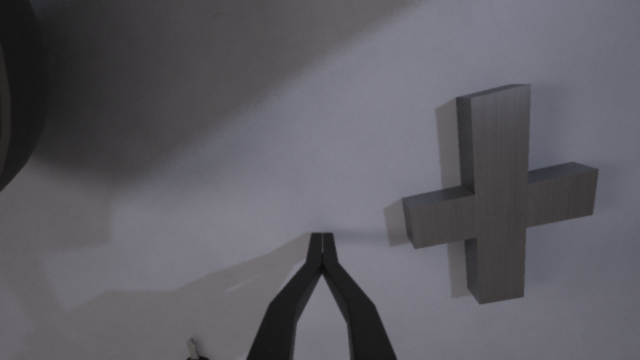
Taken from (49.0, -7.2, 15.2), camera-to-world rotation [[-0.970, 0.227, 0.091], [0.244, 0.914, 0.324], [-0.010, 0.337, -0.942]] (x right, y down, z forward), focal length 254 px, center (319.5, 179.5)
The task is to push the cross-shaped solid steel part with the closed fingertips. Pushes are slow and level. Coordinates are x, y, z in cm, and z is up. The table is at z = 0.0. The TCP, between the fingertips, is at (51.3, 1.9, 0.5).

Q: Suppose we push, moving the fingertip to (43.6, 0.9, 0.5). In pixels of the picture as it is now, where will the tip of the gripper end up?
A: (436, 200)

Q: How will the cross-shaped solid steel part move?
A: It slides, and turns clockwise by about 10° (seen from above).

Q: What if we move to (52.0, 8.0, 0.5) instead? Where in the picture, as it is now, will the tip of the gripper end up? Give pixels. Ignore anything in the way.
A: (332, 308)

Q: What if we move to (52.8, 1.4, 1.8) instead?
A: (295, 248)
